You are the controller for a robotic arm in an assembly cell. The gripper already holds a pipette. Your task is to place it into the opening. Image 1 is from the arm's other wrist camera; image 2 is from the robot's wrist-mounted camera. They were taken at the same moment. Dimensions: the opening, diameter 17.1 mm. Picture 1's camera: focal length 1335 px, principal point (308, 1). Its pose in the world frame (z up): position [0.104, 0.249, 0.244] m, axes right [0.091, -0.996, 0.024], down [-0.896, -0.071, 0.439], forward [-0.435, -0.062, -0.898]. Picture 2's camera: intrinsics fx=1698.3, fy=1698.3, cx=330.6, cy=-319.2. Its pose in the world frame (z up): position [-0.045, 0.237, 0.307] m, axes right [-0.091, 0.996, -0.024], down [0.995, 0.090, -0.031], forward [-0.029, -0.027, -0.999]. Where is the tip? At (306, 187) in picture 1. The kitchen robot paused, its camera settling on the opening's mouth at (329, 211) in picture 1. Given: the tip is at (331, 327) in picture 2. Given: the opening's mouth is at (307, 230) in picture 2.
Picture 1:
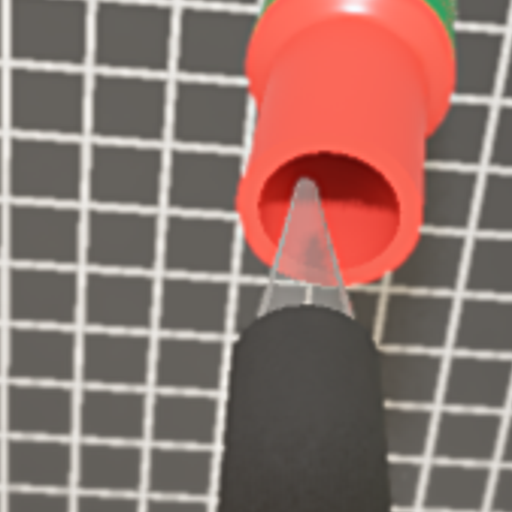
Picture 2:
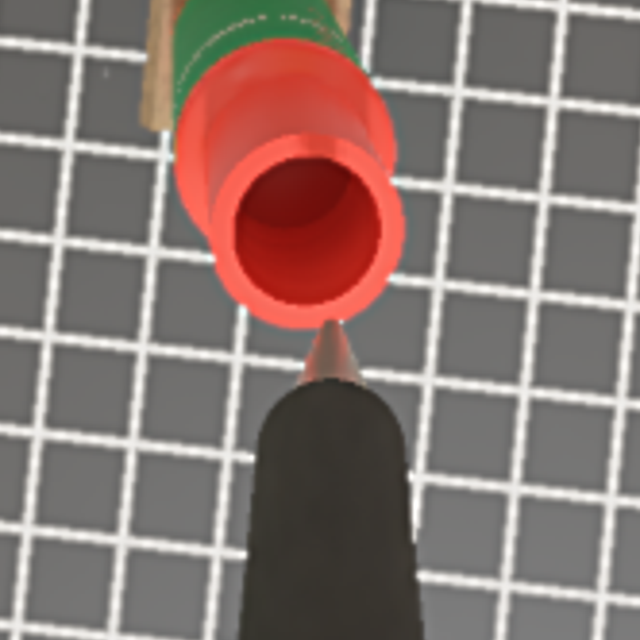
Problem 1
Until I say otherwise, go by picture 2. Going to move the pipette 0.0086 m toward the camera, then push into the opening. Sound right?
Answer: No. Swing the pipette's tail end 5.8° right, pivoting on its tip. Then make that move, and push it straight in.
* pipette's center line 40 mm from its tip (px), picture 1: (305, 441)
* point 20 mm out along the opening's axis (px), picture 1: (312, 318)
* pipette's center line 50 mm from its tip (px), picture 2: (331, 564)
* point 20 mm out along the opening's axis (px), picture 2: (324, 289)
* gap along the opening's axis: 0.0076 m
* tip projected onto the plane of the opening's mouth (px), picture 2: (324, 303)
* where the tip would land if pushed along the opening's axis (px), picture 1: (312, 151)
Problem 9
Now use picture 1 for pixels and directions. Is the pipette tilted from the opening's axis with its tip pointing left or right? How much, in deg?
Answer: left, 5.5°
